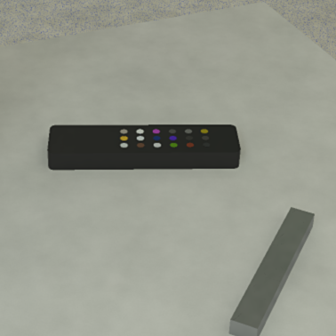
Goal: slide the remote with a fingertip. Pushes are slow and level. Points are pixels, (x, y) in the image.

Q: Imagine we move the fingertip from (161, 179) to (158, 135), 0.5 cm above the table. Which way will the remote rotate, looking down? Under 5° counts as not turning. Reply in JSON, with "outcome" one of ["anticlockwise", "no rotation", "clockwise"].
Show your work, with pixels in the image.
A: In the image, it goes mostly up.
The center of mass is at (144, 146).
The push's line passes right of the center of mass.
Pushing up, right of the center of mass, turns it counterclockwise.
Answer: {"outcome": "anticlockwise"}
